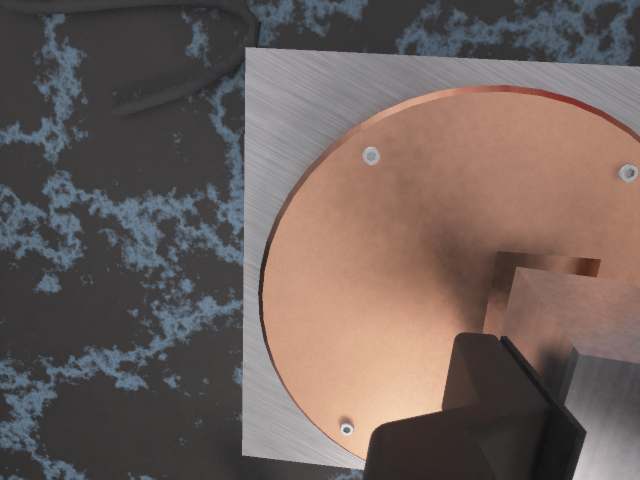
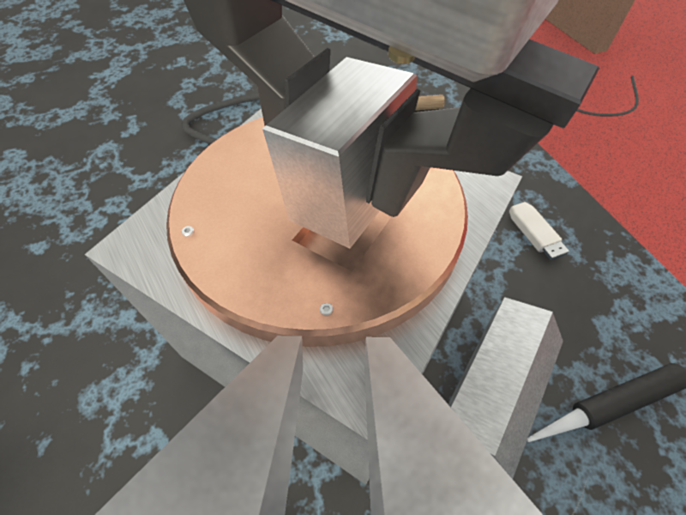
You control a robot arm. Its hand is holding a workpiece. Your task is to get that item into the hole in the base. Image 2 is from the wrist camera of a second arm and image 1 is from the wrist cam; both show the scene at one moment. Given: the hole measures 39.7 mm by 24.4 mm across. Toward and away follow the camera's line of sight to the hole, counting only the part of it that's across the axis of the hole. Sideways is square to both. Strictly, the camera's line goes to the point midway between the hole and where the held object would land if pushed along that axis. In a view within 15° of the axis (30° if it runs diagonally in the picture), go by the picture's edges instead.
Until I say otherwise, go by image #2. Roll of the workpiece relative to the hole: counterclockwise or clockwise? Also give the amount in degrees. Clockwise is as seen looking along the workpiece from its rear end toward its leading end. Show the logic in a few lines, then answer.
Across its leading end, its midline runs from [325, 186] to [380, 208]
Matched to the hole, that would run from [325, 186] to [381, 207]
So it's rolled about 2° clockwise
Final answer: 2° clockwise

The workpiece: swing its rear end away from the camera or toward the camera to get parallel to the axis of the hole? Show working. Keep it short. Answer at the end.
If it were straight, the workpiece would be seen about 43° from end-on
It's seen about 46° from end-on
Its rear end leans 46 - 43 = 3° away from the camera, so its leading end points toward the camera
Final answer: Toward

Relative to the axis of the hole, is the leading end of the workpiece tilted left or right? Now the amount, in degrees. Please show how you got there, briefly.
Leading end at [352, 196]
30 mm back along its center line: [344, 118]
If it were straight, that would be at [353, 120]
The difference has a component of 9.2 px left
At about 3.63 px/mm, that's 9.2 / 3.63 = 2.5 mm
Its rear end leans asin(2.5 / 30) = 5° that way, so its leading end points right
Final answer: 5° right
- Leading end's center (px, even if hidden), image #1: [550, 351]
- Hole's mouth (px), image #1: [532, 328]
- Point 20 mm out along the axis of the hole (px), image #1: [568, 373]
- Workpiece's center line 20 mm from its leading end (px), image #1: [584, 406]
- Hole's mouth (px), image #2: [351, 216]
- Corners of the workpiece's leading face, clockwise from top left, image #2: [354, 155], [407, 173], [349, 247], [292, 221]
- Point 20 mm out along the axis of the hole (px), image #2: [352, 175]
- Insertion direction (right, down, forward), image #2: [0.00, 0.57, 0.82]
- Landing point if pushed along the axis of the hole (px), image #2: [351, 217]
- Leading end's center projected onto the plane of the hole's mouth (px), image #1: [533, 329]
